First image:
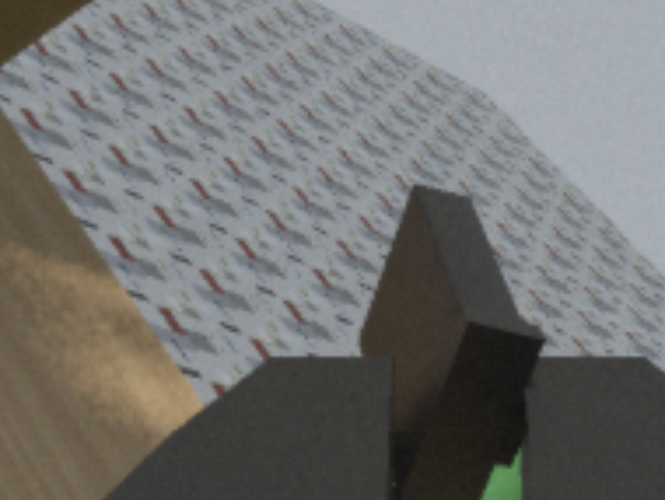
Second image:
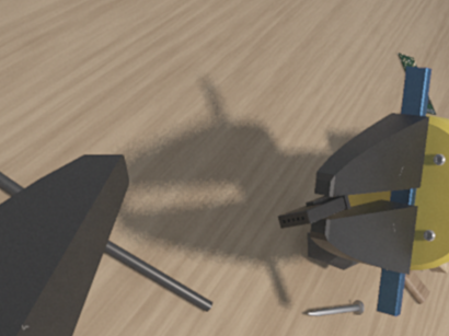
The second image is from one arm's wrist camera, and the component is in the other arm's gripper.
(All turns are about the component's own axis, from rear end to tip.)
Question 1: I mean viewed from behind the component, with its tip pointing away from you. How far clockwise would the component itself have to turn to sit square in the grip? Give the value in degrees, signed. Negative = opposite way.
-19
